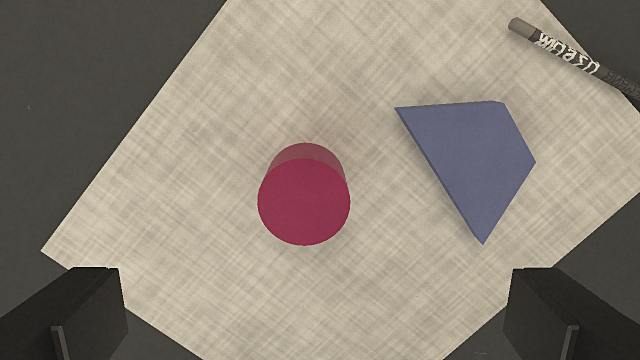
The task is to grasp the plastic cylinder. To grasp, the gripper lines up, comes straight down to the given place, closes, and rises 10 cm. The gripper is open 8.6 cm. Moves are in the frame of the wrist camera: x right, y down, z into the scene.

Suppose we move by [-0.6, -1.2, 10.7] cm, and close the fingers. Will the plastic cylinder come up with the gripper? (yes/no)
no

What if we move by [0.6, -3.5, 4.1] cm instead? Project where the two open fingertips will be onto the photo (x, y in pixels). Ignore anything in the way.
[206, 155] and [465, 156]

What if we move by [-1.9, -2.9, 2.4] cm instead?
[100, 172] and [399, 173]

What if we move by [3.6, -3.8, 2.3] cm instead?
[291, 141] and [591, 142]
